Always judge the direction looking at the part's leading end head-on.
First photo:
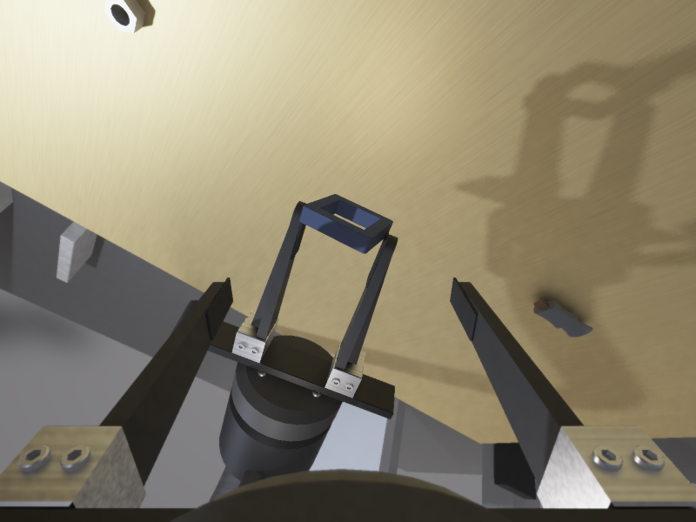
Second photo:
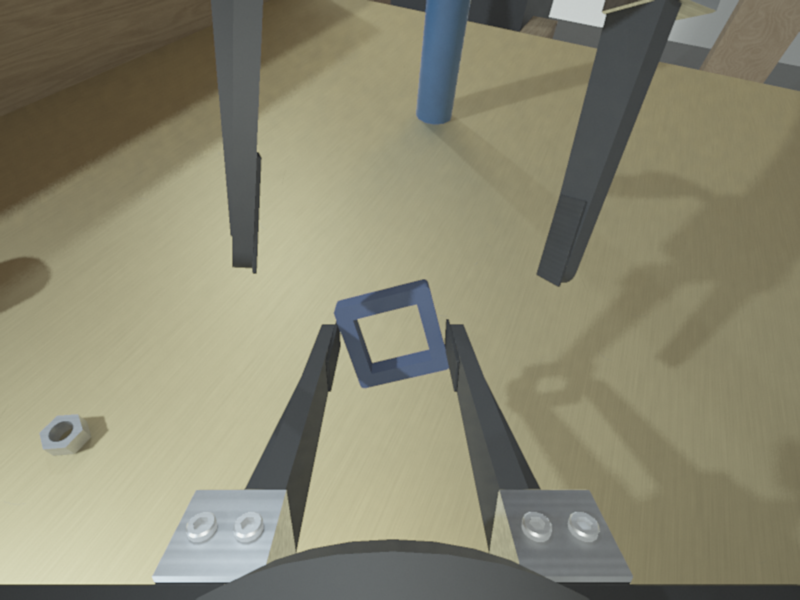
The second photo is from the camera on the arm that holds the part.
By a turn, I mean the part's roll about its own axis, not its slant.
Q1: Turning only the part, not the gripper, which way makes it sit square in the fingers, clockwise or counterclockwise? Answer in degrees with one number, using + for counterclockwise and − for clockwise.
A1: 15
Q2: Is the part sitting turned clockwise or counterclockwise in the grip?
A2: clockwise
